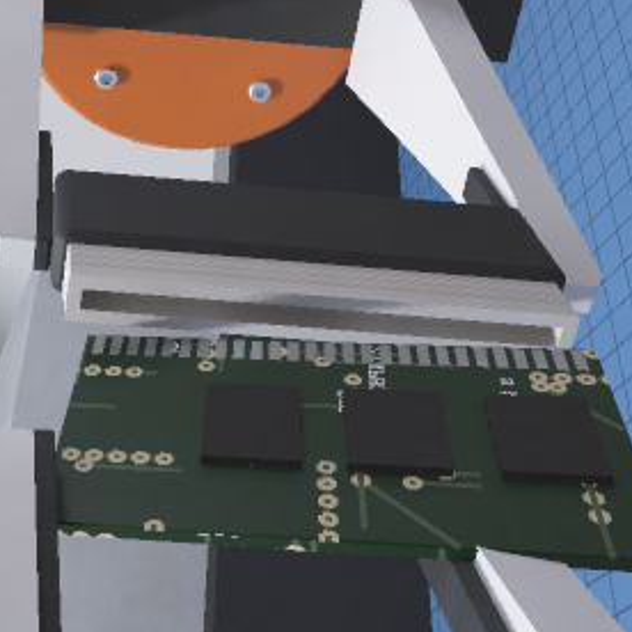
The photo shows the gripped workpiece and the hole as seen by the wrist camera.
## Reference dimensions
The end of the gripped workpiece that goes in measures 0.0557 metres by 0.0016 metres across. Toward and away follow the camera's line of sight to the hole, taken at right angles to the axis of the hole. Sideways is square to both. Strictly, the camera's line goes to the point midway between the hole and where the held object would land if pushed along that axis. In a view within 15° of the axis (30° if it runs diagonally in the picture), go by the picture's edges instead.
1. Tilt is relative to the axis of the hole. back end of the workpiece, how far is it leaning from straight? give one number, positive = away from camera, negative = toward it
-5°
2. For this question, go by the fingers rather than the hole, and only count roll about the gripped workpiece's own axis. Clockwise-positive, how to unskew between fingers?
+11°
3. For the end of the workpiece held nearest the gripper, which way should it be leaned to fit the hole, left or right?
right
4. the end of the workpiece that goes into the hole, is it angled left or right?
right
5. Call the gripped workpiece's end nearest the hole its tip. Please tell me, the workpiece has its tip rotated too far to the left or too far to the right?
Too far to the right.
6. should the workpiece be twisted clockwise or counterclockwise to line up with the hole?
clockwise
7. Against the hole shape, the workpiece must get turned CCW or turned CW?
CW
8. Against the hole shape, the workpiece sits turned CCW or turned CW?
CCW
